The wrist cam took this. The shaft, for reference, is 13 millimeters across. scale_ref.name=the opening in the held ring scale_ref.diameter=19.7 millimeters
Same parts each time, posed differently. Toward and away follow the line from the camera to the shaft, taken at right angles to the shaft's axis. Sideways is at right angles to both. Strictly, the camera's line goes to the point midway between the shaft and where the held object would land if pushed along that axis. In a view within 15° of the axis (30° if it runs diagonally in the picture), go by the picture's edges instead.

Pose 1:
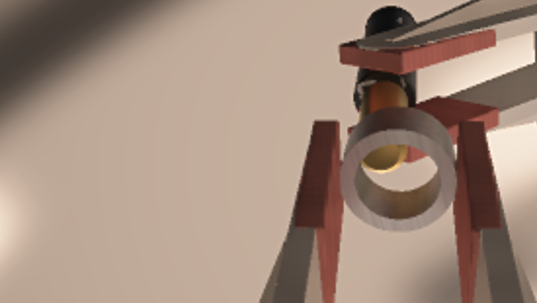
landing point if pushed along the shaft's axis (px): (400, 154)

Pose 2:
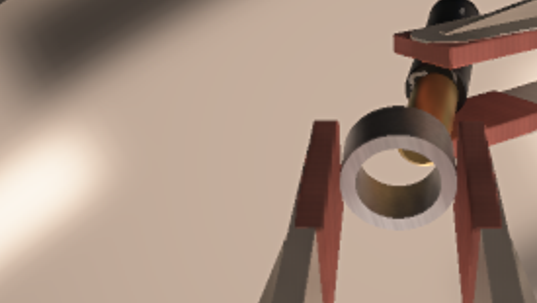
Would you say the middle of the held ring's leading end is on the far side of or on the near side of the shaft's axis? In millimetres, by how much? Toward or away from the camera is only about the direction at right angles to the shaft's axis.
1.4 mm to the far side
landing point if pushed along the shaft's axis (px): (400, 146)

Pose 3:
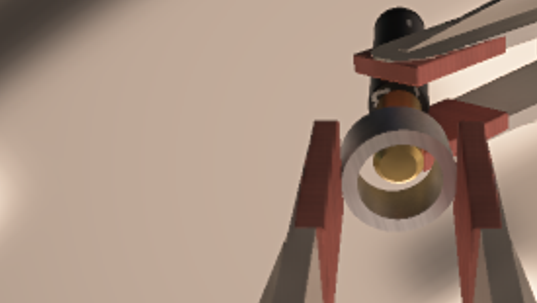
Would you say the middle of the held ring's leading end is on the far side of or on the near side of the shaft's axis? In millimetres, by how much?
6.0 mm to the near side
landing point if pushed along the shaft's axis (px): (395, 146)

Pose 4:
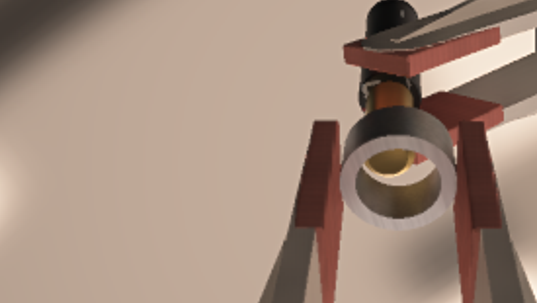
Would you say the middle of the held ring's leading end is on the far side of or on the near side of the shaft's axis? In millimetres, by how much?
2.0 mm to the near side
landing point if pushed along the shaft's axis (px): (398, 152)

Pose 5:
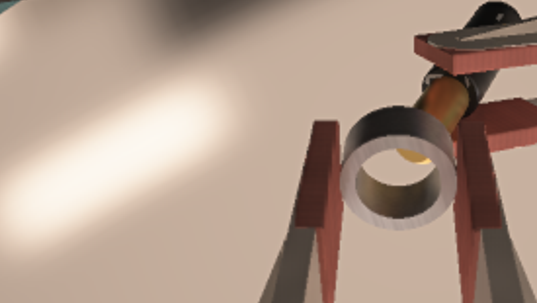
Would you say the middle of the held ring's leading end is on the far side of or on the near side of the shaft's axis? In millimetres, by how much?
4.8 mm to the near side
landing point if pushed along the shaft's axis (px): (414, 130)

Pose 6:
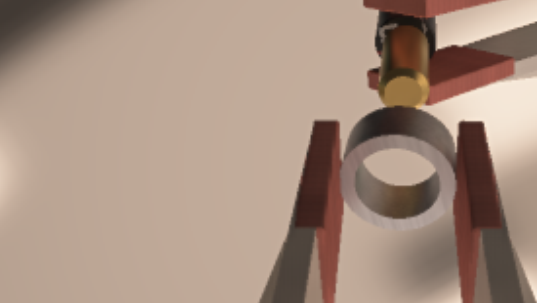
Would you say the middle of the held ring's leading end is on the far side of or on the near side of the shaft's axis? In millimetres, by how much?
9.6 mm to the far side
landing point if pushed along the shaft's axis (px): (402, 126)

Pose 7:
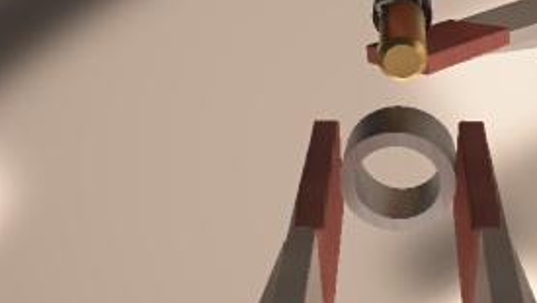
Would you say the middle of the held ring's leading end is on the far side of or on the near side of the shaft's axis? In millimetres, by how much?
14.3 mm to the far side
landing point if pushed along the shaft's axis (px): (400, 109)

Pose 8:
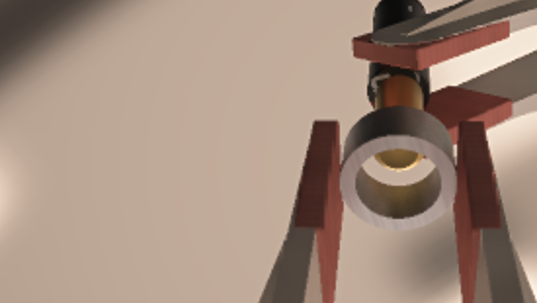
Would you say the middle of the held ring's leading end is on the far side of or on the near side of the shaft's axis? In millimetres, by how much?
0.0 mm
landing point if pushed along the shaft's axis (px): (398, 152)
